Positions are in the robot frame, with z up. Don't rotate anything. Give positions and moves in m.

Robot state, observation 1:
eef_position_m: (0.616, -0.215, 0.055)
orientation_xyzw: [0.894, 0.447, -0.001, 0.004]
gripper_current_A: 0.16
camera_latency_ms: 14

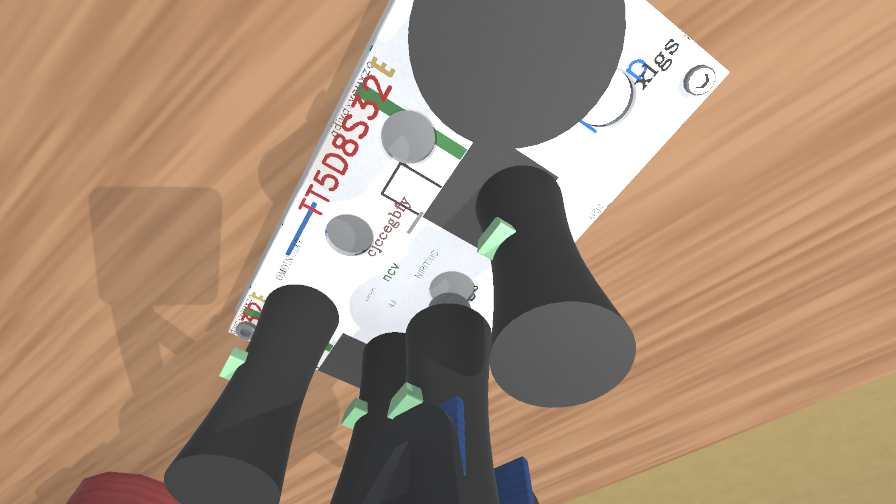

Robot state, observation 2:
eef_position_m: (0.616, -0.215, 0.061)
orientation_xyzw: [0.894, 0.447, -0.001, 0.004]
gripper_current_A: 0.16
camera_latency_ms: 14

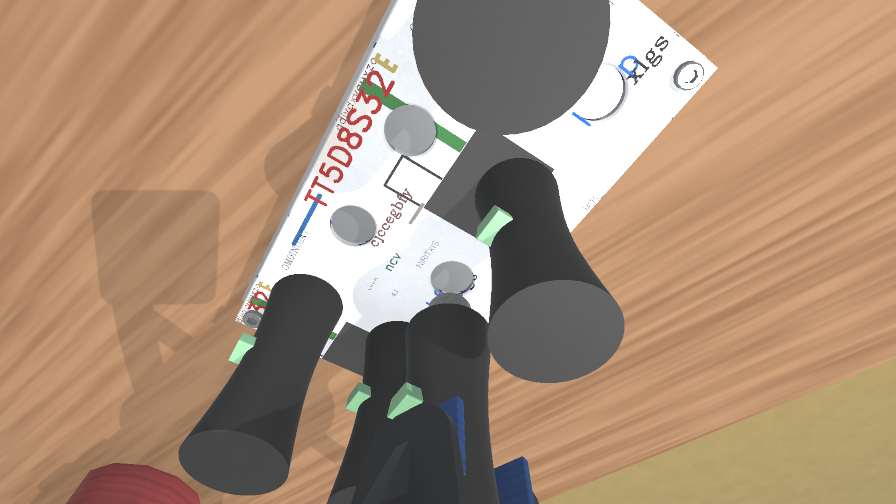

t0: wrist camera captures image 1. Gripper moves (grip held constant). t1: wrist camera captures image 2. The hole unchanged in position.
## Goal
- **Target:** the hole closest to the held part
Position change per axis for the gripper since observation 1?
(0.000, 0.000, 0.006)
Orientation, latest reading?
[0.894, 0.447, -0.001, 0.004]
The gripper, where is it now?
(0.616, -0.215, 0.061)
